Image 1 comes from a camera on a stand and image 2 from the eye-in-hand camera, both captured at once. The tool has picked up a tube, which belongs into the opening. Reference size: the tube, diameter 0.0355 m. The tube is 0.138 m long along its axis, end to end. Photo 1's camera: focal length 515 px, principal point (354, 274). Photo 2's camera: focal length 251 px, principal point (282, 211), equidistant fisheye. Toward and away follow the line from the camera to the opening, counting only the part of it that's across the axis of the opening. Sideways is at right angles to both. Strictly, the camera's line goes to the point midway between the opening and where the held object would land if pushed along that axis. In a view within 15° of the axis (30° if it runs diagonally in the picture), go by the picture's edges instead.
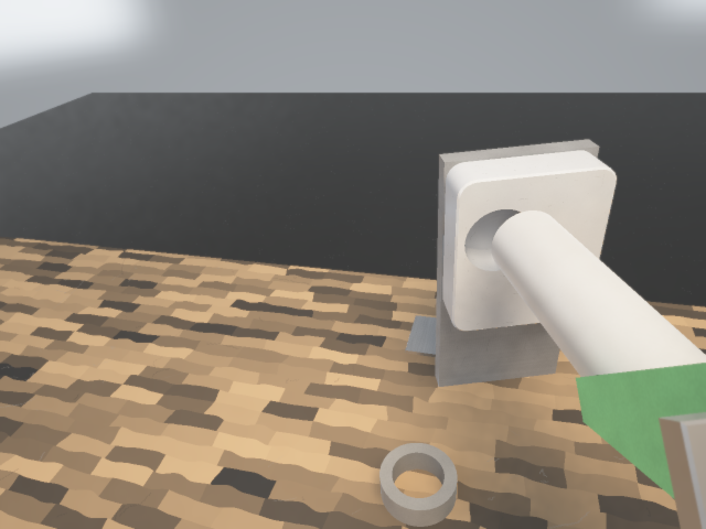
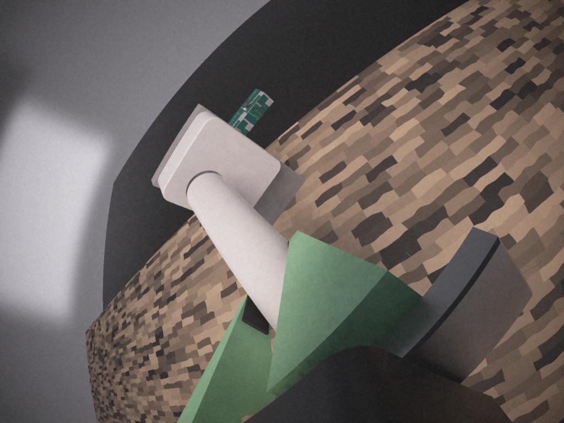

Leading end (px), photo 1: (525, 242)
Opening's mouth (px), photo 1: (499, 241)
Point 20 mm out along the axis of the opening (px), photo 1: (511, 259)
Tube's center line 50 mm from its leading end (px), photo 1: (574, 296)
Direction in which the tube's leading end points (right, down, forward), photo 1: [-0.13, -0.51, 0.85]
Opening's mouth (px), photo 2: (206, 189)
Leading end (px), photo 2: (207, 192)
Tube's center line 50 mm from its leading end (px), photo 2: (231, 223)
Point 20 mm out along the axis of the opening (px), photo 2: (213, 200)
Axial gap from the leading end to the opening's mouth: 23 mm
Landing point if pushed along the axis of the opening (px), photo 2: (199, 181)
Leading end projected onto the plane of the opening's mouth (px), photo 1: (509, 222)
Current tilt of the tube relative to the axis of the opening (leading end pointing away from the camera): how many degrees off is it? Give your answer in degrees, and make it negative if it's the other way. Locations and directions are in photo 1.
0
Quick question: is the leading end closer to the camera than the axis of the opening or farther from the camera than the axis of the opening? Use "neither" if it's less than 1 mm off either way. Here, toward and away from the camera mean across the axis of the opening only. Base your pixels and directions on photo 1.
Closer
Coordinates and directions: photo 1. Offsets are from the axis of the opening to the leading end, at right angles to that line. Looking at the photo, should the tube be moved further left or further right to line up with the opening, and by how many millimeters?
Further left, 10 mm
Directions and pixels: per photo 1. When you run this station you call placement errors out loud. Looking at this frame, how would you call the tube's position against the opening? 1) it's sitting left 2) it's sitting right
2
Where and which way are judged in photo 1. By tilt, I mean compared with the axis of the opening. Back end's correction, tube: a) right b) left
b
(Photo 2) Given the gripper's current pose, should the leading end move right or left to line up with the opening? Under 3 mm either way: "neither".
neither
